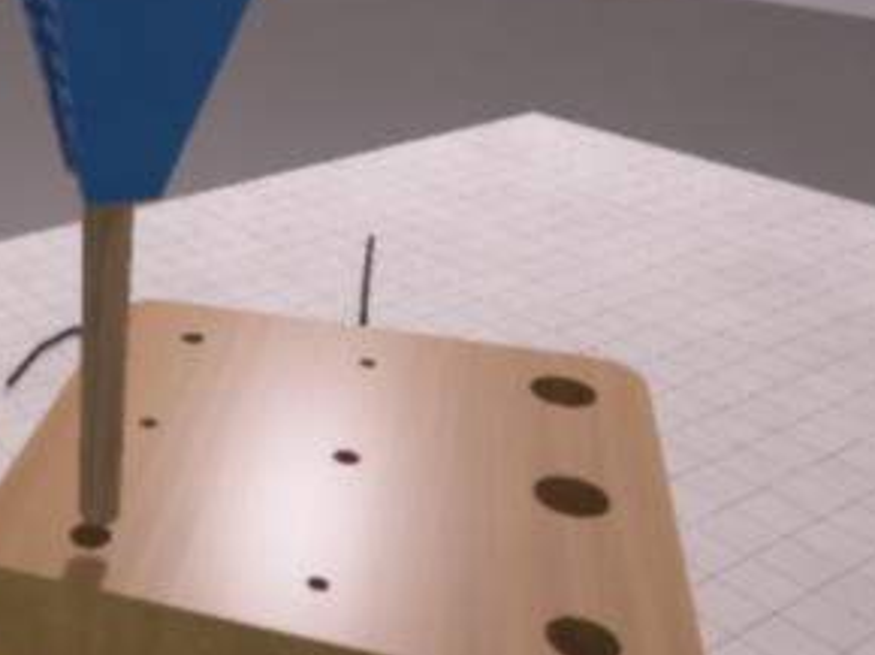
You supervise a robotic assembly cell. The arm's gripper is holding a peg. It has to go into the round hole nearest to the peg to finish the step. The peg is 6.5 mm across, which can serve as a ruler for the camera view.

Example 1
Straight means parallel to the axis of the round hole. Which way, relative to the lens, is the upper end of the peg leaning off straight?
Toward the lens
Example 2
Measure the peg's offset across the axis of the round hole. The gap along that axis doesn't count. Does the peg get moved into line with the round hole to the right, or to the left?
left
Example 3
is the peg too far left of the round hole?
no
